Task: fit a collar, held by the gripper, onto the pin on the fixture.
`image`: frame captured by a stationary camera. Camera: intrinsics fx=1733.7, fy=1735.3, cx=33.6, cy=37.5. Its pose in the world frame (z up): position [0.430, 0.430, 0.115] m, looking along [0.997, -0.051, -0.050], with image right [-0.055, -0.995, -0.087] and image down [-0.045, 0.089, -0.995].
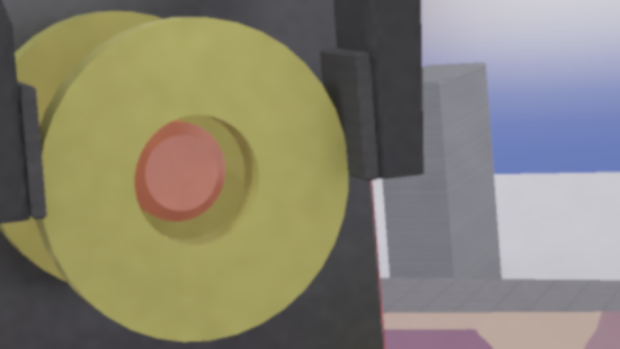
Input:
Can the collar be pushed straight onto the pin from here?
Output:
Yes. It's lined up and straight, so push it straight on.
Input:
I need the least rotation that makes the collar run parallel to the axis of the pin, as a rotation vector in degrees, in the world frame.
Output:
[0, 0, 0]
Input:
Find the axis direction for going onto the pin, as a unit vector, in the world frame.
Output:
[0.99, 0.17, 0.00]
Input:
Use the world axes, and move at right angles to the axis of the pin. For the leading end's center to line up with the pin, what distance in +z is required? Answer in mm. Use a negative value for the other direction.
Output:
0
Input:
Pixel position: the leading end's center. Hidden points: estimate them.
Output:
(184, 175)
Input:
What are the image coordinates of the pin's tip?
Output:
(181, 173)
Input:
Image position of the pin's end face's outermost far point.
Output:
(215, 184)
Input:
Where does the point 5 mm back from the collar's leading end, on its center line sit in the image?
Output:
(194, 179)
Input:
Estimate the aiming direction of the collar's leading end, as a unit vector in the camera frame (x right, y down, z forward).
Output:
[-0.22, -0.03, 0.97]
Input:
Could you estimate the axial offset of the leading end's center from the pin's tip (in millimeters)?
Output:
1 mm
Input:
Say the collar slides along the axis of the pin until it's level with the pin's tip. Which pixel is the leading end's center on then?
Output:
(182, 174)
